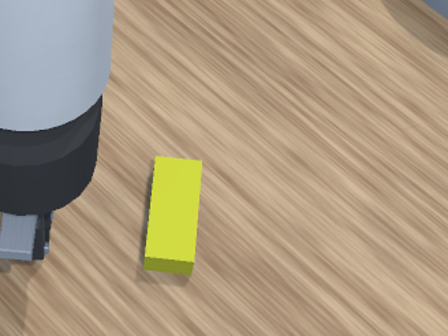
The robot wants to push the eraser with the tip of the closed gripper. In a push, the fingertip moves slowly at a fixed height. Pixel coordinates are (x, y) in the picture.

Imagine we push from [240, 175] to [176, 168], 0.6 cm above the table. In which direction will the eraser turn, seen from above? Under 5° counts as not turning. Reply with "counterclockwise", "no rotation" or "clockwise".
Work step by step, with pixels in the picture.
In the picture, it goes mostly left.
The center of mass is at [173, 214].
The push's line passes above the center of mass.
Pushing left, above the center of mass, turns it counterclockwise.
Answer: counterclockwise
